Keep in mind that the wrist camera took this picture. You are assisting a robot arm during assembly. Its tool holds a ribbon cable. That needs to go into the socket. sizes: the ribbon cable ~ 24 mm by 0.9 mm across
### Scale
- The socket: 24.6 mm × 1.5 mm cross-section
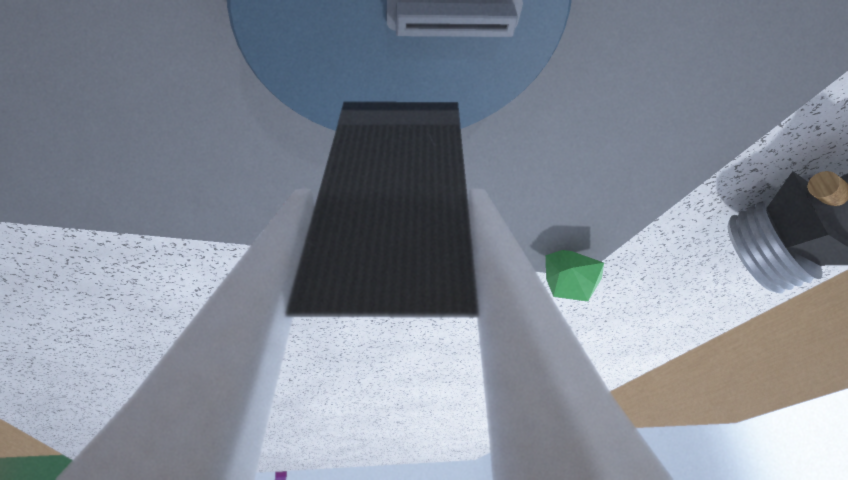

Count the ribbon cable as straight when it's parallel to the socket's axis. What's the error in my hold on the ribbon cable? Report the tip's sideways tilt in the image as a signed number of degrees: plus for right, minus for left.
3°

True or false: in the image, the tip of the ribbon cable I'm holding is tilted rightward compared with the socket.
True

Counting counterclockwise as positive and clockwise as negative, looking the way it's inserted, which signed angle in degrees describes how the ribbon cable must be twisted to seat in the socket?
-4°

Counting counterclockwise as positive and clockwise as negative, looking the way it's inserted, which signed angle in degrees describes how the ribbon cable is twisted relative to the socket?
4°

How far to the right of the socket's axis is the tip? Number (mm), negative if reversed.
-14.8

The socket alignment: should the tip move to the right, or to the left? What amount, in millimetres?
14.8 mm right

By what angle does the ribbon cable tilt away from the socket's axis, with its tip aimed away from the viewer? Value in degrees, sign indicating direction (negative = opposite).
20

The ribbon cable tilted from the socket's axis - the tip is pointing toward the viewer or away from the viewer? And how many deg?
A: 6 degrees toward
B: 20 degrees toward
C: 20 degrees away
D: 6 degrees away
C

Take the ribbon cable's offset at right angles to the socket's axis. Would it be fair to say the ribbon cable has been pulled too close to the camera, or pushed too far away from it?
pulled

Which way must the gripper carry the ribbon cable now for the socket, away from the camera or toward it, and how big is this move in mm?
Away from the camera, 4.4 mm.

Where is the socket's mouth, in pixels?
[457, 27]

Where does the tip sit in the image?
[400, 103]

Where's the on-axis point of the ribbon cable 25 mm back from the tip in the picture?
[395, 167]

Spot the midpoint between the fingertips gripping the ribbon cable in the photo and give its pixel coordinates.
[391, 203]

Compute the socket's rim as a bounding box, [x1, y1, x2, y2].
[405, 24, 507, 30]

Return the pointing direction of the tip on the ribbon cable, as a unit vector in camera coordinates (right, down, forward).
[0.01, -0.64, 0.77]

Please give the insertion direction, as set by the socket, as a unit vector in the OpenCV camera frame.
[-0.09, -0.86, 0.50]

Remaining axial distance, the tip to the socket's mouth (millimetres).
26.4 mm

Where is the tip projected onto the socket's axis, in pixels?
[471, 107]

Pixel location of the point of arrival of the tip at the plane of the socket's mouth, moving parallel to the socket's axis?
[393, 21]

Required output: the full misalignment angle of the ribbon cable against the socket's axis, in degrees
21
